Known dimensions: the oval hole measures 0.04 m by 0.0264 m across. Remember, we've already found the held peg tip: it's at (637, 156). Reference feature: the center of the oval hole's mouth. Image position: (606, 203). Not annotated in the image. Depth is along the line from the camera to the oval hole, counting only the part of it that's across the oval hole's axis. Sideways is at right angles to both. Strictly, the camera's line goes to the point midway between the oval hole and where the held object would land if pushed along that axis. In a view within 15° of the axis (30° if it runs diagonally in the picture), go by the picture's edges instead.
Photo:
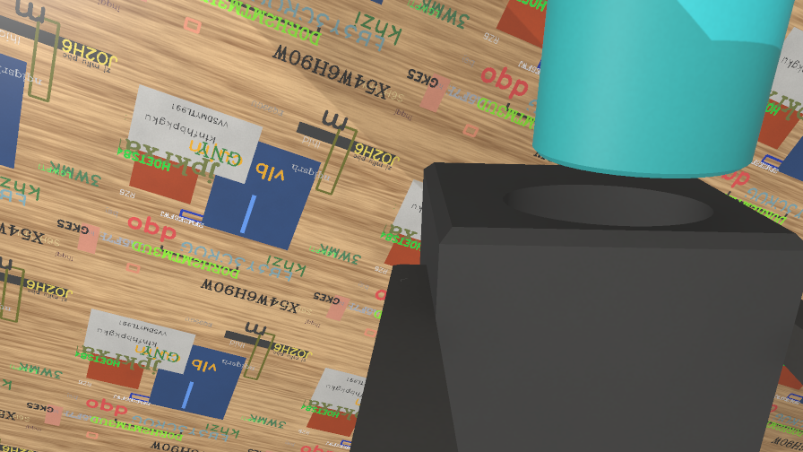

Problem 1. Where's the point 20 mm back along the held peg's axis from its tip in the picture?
(658, 41)
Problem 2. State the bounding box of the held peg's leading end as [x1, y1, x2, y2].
[538, 138, 742, 178]
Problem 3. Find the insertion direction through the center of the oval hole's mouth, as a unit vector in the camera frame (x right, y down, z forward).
[-0.03, 0.94, 0.34]
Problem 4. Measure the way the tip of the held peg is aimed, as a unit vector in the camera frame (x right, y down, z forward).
[-0.01, 0.90, 0.43]
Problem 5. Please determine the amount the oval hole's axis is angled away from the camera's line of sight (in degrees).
74 deg
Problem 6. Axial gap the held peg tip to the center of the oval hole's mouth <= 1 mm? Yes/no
no
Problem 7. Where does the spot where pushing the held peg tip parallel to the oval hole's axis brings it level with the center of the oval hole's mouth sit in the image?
(629, 211)
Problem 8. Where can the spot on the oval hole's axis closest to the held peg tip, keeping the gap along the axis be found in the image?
(614, 150)
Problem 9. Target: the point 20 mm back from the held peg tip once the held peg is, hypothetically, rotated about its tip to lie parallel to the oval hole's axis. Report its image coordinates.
(656, 40)
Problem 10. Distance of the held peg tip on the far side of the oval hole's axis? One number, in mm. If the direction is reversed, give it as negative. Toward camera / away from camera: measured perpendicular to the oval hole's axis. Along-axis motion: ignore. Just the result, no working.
-4
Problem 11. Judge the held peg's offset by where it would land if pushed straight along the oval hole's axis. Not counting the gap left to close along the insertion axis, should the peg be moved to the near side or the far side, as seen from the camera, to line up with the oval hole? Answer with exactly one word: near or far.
far
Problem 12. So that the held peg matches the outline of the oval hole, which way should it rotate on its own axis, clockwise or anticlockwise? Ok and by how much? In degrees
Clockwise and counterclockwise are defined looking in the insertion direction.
anticlockwise, 6 deg
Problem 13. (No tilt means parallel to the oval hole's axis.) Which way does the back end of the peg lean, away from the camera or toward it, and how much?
Toward the camera, 5 degrees.
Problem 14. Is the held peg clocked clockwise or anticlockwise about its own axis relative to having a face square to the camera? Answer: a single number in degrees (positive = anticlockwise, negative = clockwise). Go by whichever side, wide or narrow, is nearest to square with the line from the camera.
16
